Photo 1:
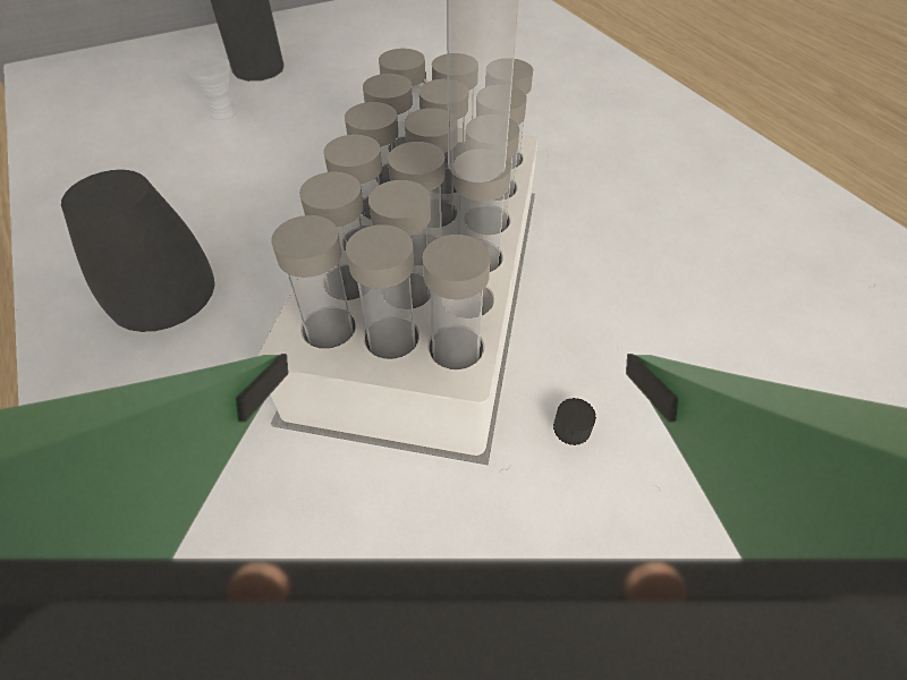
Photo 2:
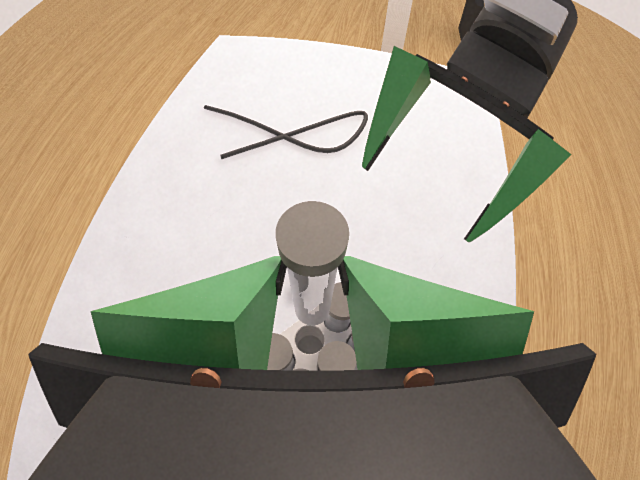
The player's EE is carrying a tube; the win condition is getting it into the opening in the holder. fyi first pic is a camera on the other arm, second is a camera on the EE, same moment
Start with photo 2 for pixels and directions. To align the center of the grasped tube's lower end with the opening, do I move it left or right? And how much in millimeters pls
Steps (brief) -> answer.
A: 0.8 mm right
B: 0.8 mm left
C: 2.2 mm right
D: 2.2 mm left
Tip at (312, 309), opening at (309, 339)
Gap along the axis ≈ 79.7 mm
Pushed straight in, it lands at (312, 333)
Its miss has a component of 2.6 px right
Scale that way ≈ 1.18 px/mm
Offset = 2.6 / 1.18 = 2.2 mm
=> D
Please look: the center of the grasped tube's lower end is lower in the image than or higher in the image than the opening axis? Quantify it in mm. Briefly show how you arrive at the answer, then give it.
Tip at (312, 309), opening at (309, 339)
Gap along the axis ≈ 79.7 mm
Pushed straight in, it lands at (312, 333)
Its miss has a component of 6.0 px up in the image
Scale that way ≈ 1.14 px/mm
Offset = 6.0 / 1.14 = 5.3 mm
=> Higher, 5.3 mm
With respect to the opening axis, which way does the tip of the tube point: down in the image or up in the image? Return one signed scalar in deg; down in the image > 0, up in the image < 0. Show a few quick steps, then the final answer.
Tip at (312, 309)
50 mm back along its center line: (312, 281)
If it were straight, that would be at (312, 281)
The difference has a component of 0.0 px up in the image
At about 1.92 px/mm, that's 0.0 / 1.92 = 0.0 mm
Its rear end leans asin(0.0 / 50) = 0° that way
=> 0
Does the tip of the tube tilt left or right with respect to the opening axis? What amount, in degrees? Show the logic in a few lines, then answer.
Tip at (312, 309)
50 mm back along its center line: (312, 281)
If it were straight, that would be at (312, 281)
The difference has a component of 0.0 px right
At about 2.04 px/mm, that's 0.0 / 2.04 = 0.0 mm
Its rear end leans asin(0.0 / 50) = 0° that way
=> 0°
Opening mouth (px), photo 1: (468, 298)
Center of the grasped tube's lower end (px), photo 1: (476, 166)
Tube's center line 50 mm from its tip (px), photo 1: (481, 30)
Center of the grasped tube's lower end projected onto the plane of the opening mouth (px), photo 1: (471, 306)
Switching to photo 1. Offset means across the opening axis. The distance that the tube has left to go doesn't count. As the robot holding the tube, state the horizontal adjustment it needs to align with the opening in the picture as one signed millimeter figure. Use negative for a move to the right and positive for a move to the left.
+2.0 mm
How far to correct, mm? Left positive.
2.0 mm
